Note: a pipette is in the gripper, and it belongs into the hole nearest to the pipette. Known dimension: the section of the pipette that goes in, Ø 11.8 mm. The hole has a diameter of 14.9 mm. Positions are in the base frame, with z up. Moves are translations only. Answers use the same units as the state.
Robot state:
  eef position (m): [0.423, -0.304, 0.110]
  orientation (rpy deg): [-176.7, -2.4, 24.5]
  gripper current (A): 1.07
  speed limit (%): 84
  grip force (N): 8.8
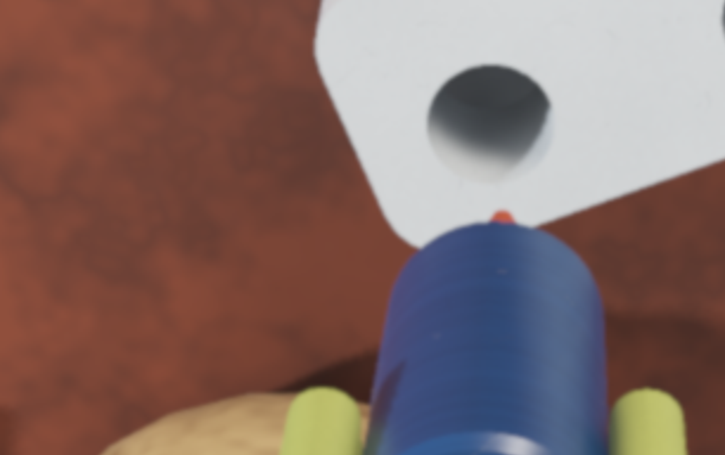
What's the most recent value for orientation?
[-176.7, -2.4, 24.5]

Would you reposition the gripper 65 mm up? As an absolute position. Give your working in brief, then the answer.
Now at [0.423, -0.304, 0.110]
Move by [0.000, 0.000, 0.065]
x: 0.423 + 0.000 = 0.423
y: -0.304 + 0.000 = -0.304
z: 0.110 + 0.065 = 0.175
Final answer: [0.423, -0.304, 0.175]
